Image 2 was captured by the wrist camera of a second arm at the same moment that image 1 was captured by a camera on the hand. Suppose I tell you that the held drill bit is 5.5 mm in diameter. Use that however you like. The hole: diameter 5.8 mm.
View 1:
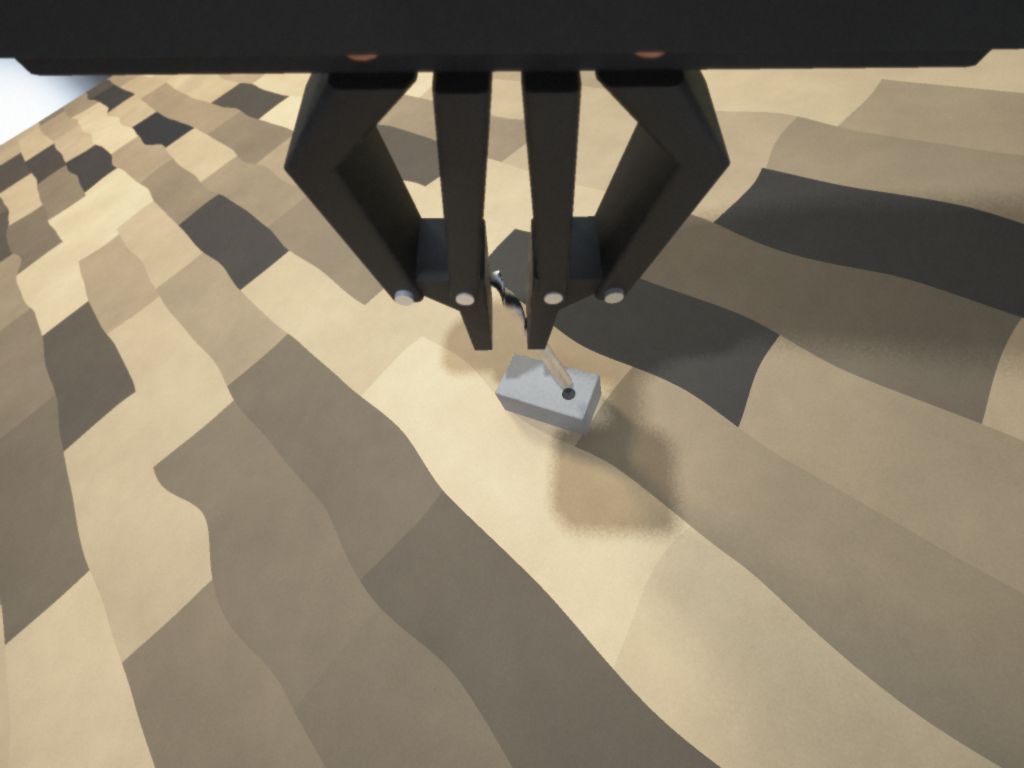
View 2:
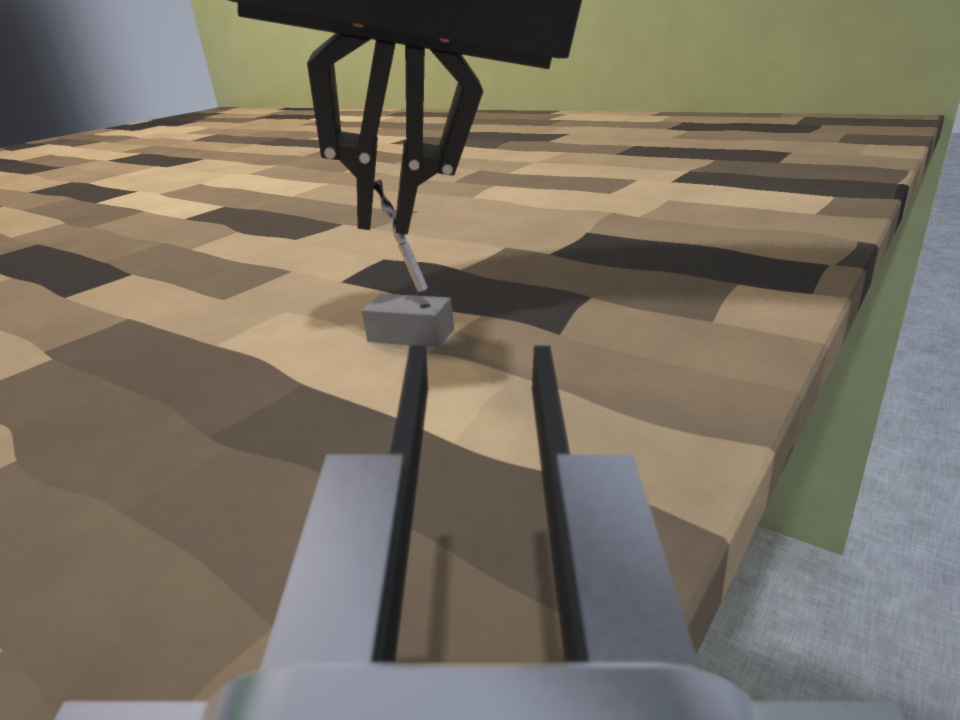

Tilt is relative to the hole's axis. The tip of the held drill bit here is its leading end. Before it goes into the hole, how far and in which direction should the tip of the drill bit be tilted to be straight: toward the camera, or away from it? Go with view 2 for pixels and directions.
11° away from the camera

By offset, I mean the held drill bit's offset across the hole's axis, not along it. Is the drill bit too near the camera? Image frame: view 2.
No

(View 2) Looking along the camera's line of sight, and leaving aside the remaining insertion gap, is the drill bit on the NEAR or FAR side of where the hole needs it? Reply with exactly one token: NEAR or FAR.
FAR

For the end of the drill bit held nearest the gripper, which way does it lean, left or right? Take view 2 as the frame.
left

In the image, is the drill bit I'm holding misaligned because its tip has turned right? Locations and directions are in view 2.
Yes
